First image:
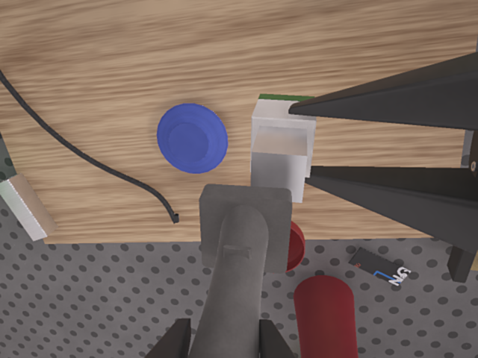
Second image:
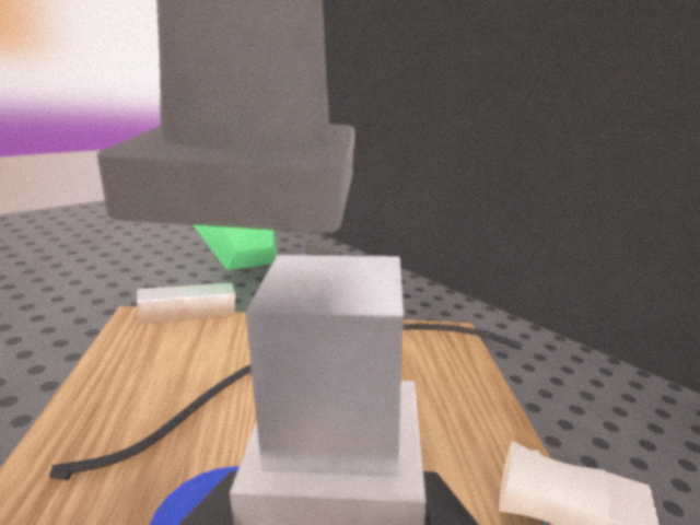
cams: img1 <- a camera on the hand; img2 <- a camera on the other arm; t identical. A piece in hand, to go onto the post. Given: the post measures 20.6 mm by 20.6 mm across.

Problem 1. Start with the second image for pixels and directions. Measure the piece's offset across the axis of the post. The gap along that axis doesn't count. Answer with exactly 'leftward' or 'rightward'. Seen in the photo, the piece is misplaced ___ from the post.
leftward
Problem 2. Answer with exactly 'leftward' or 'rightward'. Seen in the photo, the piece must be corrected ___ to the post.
rightward
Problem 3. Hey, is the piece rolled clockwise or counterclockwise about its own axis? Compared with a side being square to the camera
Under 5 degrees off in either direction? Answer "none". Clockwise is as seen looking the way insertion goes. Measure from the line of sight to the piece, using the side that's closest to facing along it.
Clockwise
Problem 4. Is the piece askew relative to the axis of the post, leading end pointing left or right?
Left
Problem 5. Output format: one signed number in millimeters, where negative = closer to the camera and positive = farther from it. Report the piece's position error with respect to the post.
12.7
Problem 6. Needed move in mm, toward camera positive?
12.7 mm
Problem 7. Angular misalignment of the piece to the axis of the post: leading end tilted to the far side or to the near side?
Far side
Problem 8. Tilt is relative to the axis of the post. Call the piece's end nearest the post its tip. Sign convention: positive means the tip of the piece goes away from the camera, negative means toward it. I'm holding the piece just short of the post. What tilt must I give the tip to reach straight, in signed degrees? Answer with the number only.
-4
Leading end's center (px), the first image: [246, 222]
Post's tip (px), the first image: [277, 178]
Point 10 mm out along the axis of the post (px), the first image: [275, 191]
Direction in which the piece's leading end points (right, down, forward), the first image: [0.11, -0.44, 0.89]
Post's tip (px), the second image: [331, 281]
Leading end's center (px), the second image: [248, 191]
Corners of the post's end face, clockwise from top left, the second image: [277, 255], [399, 256], [403, 315], [245, 312]
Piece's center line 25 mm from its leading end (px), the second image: [241, 20]
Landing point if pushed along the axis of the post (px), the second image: [254, 255]
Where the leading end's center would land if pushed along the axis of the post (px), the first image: [250, 206]
